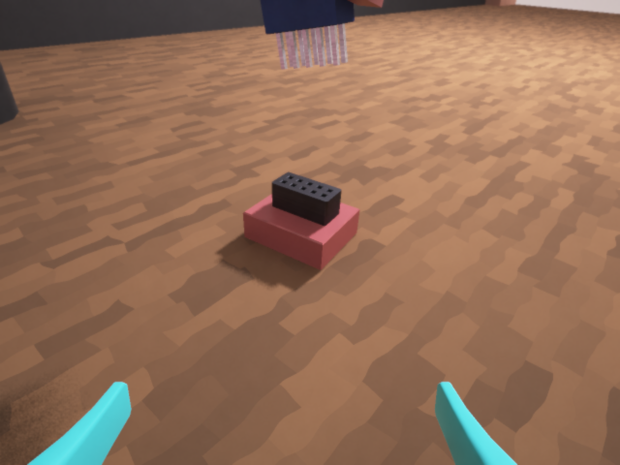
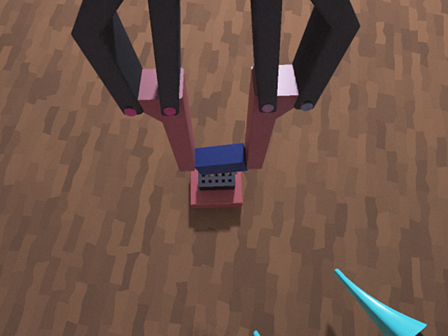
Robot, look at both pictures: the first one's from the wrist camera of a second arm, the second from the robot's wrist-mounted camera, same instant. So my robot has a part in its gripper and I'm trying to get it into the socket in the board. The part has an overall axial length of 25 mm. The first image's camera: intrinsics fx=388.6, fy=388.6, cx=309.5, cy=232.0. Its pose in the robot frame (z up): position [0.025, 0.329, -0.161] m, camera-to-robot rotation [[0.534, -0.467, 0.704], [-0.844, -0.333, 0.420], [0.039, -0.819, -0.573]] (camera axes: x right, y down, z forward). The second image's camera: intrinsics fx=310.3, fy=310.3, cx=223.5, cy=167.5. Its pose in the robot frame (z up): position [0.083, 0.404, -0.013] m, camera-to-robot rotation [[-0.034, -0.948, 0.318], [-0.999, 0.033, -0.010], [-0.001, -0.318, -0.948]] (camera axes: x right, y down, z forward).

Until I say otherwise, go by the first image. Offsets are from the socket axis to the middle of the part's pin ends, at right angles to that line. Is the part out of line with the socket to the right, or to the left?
right
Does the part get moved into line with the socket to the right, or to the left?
left
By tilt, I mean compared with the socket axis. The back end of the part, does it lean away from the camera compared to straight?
Yes
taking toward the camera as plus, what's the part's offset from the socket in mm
+13.0 mm
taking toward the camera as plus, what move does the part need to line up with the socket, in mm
-13.0 mm
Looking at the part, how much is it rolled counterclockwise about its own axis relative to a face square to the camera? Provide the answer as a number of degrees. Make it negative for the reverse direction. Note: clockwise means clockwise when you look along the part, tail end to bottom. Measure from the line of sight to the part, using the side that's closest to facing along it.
-33
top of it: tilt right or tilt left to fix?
right
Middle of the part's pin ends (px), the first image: (313,65)
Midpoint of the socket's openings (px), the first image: (306,185)
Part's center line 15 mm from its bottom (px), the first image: (307,14)
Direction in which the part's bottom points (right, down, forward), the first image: [0.13, 0.87, 0.47]
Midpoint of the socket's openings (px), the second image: (216,177)
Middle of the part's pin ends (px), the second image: (227,169)
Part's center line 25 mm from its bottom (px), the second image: (218,155)
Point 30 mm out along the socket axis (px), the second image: (215,165)
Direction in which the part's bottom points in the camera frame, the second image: [0.20, 0.31, 0.93]
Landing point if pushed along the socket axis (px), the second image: (227,190)
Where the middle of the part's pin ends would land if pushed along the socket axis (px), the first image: (308,201)
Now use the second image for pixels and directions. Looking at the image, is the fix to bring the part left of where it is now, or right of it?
The fix is to bring it left.
